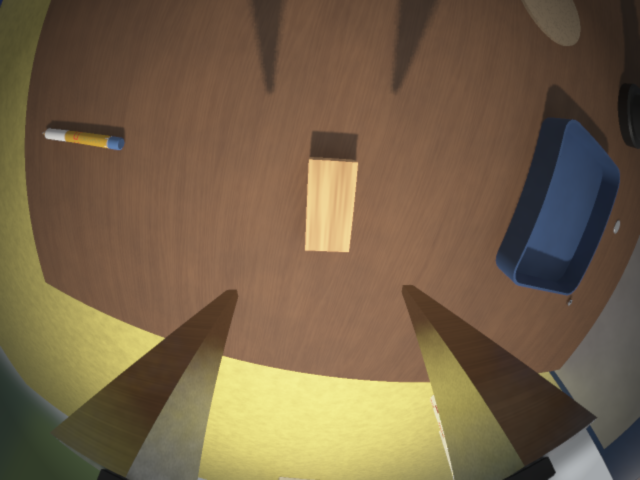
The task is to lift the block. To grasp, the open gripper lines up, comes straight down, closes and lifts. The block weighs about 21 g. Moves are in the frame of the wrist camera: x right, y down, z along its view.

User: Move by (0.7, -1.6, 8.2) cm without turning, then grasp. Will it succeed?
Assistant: No
